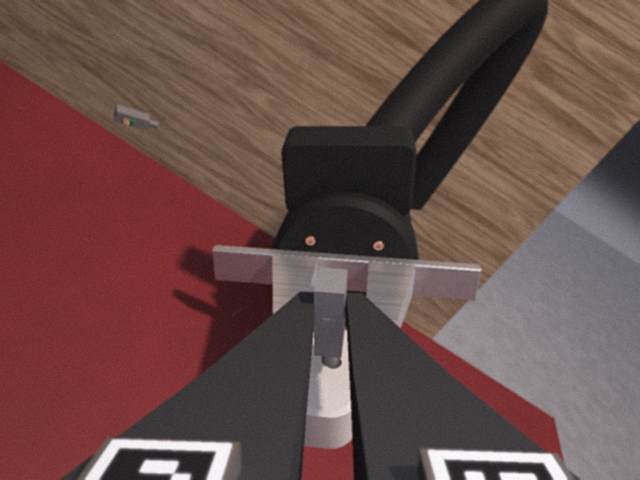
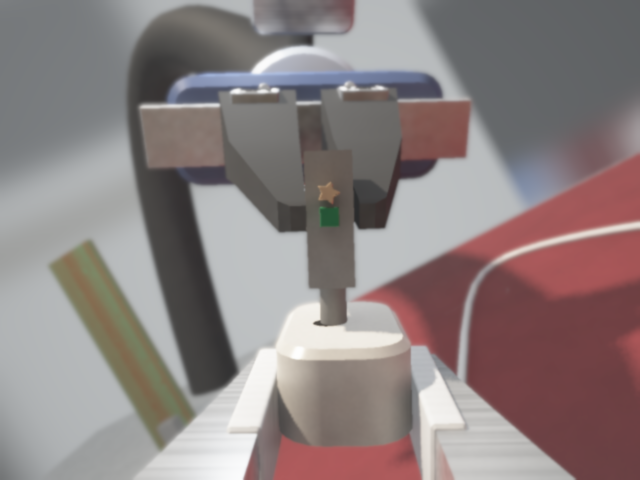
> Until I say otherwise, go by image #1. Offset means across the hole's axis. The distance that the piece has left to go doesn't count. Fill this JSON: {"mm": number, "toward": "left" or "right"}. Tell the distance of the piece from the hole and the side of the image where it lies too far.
{"mm": 1.2, "toward": "left"}
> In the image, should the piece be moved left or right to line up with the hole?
Right
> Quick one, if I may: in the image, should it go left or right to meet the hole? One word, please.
right
